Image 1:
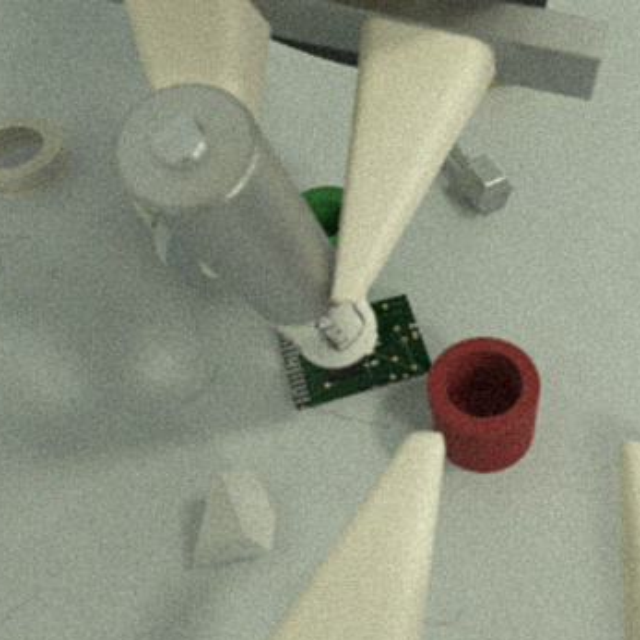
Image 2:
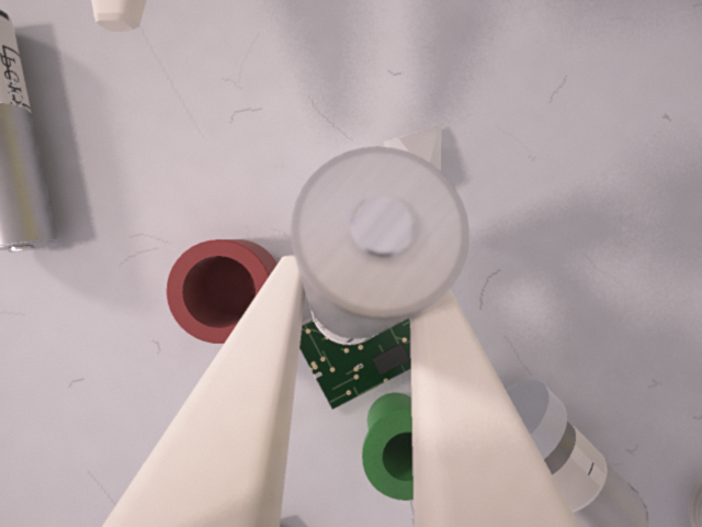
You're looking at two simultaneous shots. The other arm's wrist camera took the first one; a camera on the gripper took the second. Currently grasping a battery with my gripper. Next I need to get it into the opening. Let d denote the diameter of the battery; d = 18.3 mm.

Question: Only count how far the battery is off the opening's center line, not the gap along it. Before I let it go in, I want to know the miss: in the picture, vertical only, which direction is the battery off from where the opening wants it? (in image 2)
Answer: Down
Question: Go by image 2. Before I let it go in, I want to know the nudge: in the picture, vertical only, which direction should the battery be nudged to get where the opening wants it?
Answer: Up
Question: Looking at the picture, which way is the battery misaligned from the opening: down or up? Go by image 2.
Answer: Down
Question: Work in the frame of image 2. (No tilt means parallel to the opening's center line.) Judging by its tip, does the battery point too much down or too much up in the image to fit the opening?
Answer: down
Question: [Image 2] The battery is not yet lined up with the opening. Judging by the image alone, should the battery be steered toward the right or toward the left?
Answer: Toward the left
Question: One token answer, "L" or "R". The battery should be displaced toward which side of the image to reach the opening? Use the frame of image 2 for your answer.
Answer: L
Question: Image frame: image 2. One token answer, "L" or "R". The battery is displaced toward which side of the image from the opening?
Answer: R
